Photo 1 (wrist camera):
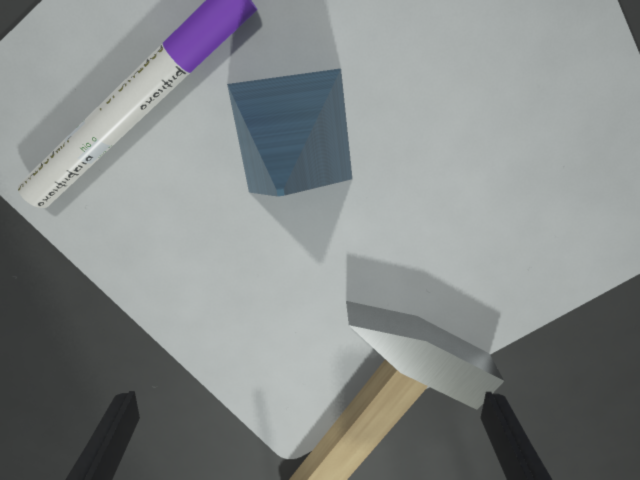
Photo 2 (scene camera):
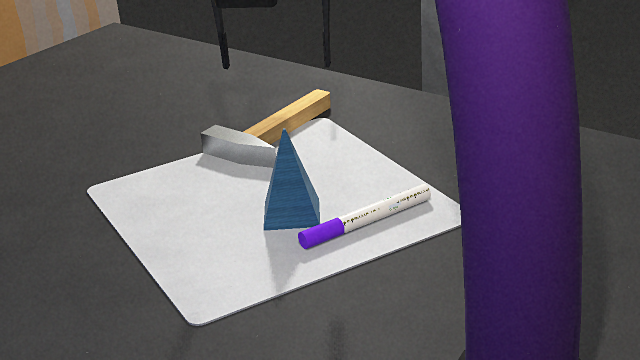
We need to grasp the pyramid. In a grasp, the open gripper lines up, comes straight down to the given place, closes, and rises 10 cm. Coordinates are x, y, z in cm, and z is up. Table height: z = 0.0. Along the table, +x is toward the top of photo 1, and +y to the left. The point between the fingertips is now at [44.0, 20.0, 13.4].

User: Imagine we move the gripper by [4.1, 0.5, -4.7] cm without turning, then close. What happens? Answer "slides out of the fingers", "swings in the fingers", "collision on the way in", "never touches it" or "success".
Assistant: success

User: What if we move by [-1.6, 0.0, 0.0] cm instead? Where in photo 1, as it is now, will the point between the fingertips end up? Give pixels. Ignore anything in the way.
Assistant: [311, 448]

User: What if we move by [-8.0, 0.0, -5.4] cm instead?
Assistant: [313, 453]
